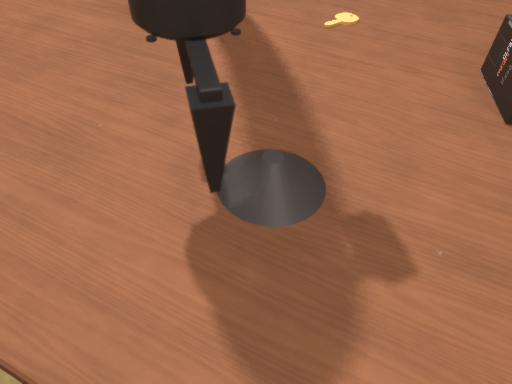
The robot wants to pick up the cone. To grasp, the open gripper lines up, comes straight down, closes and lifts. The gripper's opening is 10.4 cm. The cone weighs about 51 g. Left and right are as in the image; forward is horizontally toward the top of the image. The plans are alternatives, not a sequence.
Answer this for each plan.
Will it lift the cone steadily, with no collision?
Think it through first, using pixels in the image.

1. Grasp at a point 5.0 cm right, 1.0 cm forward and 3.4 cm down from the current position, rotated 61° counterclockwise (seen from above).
Open fingertips: (206, 145) and (351, 174)
Their height above the table: 2.4 cm
Way in: clear.
The fingers overlap it by 0.3 cm from their tips.
They meet a corner or a slope.
That's too steep for friction to hold.
Answer: No.

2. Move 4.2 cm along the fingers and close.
Open fingertips: (194, 131) and (217, 235)
Their height above the table: 1.5 cm
Way in: clear.
Between the pads: nothing. They close 2.4 cm to the side of it.
Answer: No.
